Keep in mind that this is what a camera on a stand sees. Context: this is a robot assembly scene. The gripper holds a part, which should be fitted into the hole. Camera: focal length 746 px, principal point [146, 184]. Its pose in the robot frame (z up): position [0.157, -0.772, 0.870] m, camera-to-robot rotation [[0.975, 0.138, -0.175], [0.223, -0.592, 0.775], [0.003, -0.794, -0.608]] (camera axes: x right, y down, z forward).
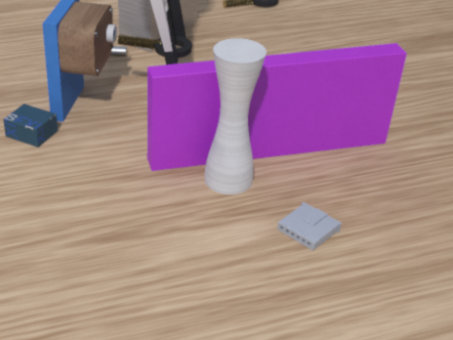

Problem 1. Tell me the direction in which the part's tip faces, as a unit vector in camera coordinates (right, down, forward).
[-0.96, -0.17, 0.21]

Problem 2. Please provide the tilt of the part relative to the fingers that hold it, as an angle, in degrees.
101°

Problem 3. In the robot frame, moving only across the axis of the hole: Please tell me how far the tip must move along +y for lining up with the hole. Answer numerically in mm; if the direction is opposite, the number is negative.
-4.5

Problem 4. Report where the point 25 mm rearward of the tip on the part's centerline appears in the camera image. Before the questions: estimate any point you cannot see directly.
[149, 43]

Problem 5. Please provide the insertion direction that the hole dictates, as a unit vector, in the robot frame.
[-1.00, 0.00, 0.00]

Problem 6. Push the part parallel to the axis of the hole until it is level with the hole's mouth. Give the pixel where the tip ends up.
[116, 39]

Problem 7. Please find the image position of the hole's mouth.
[115, 33]

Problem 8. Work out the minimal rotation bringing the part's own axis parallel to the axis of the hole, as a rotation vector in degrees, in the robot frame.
[0, 0, 3]

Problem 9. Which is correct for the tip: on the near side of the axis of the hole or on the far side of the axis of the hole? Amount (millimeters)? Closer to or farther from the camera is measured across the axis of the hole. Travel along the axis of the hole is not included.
Unclear from this view: somewhere between 5.0 mm to the far side and 19.0 mm to the far side. A closer look or another angle would help.

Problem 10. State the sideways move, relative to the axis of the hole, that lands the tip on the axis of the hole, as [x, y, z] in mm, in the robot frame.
[0.0, -4.5, 6.7]

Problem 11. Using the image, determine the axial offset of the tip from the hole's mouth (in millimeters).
1.7 mm

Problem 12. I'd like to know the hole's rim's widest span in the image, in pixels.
11 px

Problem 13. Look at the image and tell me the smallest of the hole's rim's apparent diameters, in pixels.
3 px

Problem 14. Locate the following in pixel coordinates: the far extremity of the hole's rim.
[116, 34]

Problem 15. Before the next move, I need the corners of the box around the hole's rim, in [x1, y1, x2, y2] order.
[113, 28, 116, 39]

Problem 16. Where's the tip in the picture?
[118, 39]

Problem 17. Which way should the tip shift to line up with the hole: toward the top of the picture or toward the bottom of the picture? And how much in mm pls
up, 3.9 mm

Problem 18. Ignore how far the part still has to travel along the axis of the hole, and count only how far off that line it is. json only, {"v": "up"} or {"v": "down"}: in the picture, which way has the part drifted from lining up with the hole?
{"v": "down"}
